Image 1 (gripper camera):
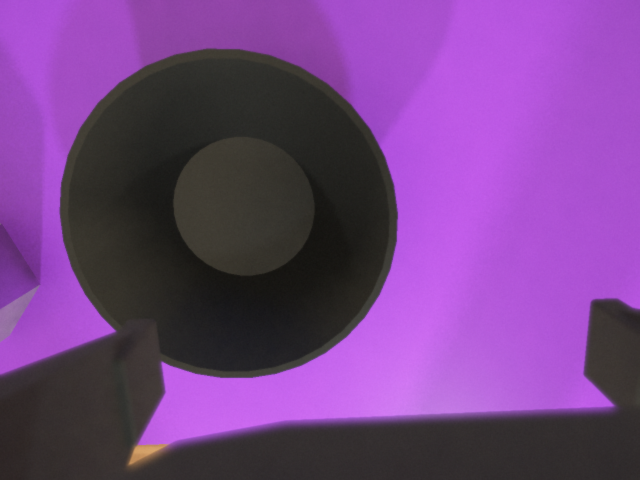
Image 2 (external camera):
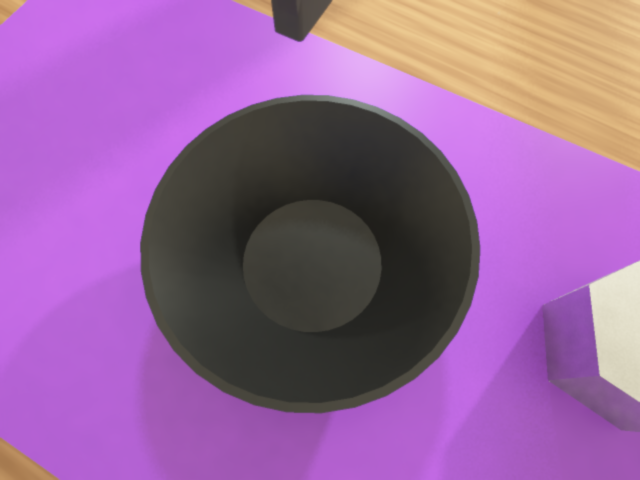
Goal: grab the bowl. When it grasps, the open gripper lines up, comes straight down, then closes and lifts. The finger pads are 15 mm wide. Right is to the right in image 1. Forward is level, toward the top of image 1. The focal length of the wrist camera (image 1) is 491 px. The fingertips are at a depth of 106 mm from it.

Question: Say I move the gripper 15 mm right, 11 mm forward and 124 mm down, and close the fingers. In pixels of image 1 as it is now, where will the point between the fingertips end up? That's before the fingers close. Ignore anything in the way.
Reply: (376, 200)

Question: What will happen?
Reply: It swings in the fingers, since they grip too far from its center of mass.

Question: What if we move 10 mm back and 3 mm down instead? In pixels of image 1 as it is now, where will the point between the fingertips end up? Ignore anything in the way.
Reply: (370, 381)

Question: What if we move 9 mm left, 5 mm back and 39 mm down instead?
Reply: (326, 303)

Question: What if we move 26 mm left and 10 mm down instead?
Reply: (257, 328)

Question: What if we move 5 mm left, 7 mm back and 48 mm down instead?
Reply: (340, 296)

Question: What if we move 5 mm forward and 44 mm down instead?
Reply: (357, 263)

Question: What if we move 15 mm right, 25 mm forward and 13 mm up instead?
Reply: (465, 255)

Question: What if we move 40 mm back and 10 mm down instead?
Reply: (364, 471)
